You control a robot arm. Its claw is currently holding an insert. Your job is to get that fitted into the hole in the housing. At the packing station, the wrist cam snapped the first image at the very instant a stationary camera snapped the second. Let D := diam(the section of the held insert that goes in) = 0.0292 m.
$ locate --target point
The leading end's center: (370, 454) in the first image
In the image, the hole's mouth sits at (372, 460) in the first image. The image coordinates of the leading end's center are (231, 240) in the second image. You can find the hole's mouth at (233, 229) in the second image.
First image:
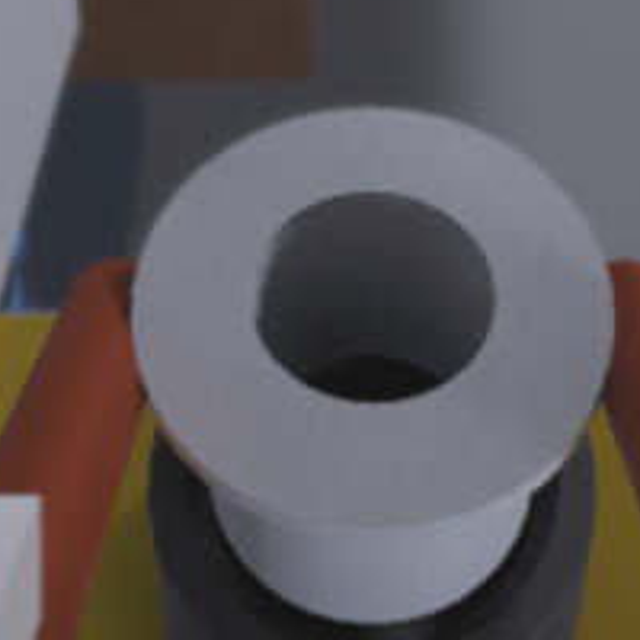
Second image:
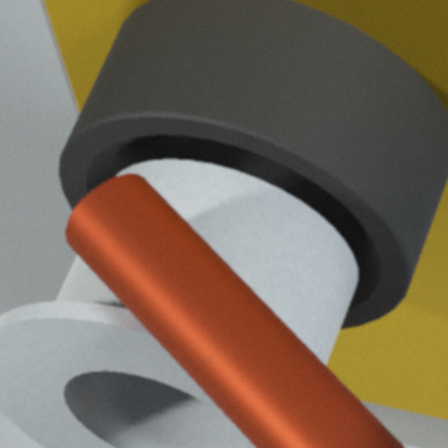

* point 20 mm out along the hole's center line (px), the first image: (374, 326)
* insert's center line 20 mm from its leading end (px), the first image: (372, 318)
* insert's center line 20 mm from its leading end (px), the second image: (167, 394)
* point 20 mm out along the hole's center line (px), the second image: (170, 382)
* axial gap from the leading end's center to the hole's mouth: 1.3 mm
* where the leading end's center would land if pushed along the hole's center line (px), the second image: (235, 231)
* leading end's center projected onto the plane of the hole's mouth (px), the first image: (370, 462)
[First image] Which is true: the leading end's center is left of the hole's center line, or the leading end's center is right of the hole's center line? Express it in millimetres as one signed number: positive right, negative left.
-0.2
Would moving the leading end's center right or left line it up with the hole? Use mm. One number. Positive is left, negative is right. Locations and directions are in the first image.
-0.2
